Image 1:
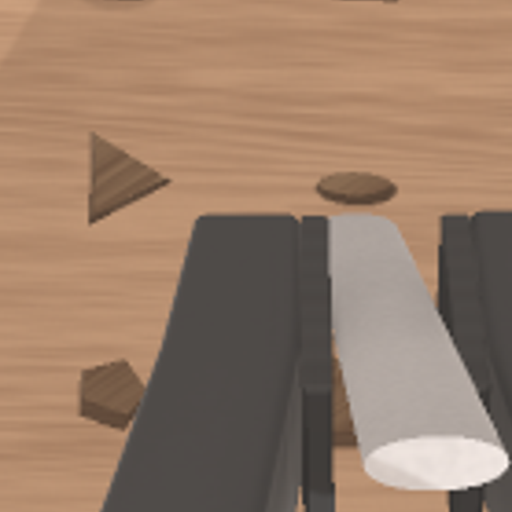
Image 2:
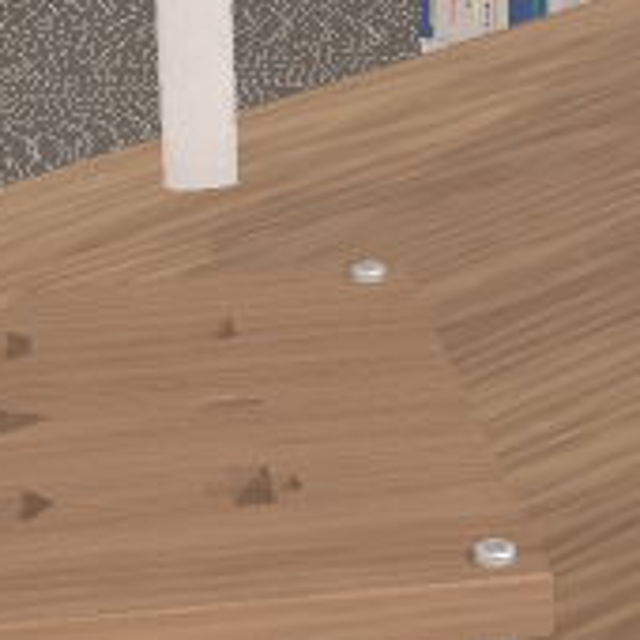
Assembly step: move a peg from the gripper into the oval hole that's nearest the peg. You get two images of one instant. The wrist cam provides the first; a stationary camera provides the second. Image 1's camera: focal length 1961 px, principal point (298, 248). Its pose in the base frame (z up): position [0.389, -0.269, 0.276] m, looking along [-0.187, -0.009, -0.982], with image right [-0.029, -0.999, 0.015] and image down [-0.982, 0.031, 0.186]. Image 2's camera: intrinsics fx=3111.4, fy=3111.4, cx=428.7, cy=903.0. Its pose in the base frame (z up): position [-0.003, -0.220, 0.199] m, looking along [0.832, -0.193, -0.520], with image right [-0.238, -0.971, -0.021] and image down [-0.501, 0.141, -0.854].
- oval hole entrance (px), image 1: (355, 189)
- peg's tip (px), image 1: (353, 230)
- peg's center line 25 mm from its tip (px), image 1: (371, 280)
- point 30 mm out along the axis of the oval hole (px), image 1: (368, 235)
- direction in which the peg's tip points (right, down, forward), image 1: [-0.03, -0.19, 0.98]
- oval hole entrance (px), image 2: (225, 402)
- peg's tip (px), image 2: (201, 184)
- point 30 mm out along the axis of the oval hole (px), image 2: (211, 165)
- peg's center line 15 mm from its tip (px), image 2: (196, 58)
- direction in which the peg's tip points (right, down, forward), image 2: [0.00, 0.86, 0.52]
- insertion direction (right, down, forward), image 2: [0.02, 0.85, 0.52]
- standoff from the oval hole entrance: 27.7 mm
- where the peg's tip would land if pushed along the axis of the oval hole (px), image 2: (214, 403)
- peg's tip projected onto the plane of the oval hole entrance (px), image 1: (343, 188)
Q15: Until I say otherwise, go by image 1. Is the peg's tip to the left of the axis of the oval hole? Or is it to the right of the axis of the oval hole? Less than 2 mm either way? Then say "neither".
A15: neither
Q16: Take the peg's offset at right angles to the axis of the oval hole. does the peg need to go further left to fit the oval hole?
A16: no
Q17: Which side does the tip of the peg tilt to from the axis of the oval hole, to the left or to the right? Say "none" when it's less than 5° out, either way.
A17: none
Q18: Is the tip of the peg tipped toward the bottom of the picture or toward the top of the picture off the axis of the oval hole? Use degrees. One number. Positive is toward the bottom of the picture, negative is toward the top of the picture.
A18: 0.0
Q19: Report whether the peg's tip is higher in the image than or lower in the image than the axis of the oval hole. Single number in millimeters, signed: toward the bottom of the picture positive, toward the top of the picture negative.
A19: -0.1
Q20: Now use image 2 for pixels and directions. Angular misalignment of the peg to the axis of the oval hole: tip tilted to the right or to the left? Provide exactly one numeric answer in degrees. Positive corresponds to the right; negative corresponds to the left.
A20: -1.1
